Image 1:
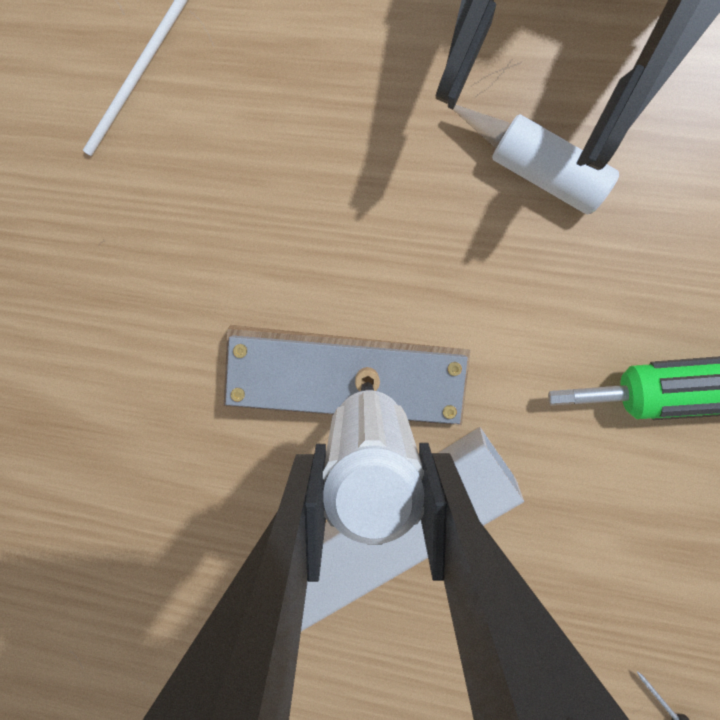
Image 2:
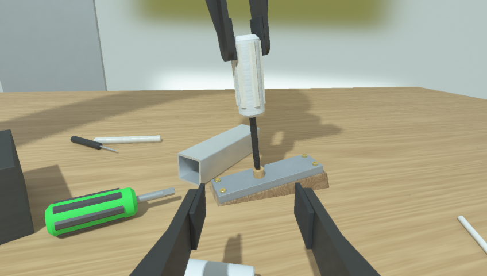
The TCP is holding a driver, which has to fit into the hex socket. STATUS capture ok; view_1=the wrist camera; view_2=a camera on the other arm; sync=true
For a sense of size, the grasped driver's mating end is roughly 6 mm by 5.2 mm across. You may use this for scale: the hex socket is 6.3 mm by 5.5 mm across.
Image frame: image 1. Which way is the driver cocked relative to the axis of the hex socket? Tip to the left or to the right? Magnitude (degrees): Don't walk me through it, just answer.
Right, 0.5 degrees

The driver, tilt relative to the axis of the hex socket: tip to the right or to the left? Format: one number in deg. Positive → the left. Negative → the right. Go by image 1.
-0.5

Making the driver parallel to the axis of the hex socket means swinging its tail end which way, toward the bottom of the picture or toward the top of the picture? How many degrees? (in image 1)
Up, 0.2 degrees

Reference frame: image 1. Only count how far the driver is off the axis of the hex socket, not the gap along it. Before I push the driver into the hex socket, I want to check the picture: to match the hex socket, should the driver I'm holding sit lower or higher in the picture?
higher
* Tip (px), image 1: (367, 388)
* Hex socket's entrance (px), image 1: (367, 382)
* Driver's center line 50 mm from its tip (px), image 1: (369, 419)
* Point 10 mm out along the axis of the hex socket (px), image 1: (368, 387)
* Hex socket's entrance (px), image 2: (258, 168)
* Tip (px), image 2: (257, 167)
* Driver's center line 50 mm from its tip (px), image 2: (252, 117)
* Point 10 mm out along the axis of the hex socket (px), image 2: (257, 159)
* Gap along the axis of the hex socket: 0.2 mm
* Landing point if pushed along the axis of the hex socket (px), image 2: (257, 167)
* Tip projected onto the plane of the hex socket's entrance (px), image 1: (367, 388)

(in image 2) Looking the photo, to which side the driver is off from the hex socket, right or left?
Left

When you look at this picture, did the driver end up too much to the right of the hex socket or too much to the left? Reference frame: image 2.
left
